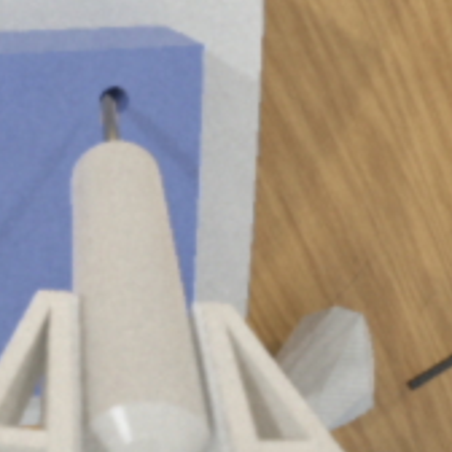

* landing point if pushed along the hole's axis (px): (100, 90)

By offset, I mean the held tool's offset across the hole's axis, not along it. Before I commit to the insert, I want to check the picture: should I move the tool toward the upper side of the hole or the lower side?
Move it toward the lower side in the picture.

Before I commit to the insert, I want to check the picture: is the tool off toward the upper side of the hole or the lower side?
It's off toward the upper side in the picture.
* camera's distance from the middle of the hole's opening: 13.9 cm
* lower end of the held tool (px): (106, 95)
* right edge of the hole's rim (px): (128, 100)

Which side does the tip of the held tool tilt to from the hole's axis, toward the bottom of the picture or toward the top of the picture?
up

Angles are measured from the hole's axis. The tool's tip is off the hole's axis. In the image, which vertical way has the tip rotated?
Up
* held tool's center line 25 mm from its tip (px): (115, 174)
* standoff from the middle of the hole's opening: 3.2 mm
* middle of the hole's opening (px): (114, 101)

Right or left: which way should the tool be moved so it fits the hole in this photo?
right

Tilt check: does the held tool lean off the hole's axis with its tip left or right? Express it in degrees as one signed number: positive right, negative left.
13

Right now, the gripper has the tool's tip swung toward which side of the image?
Right
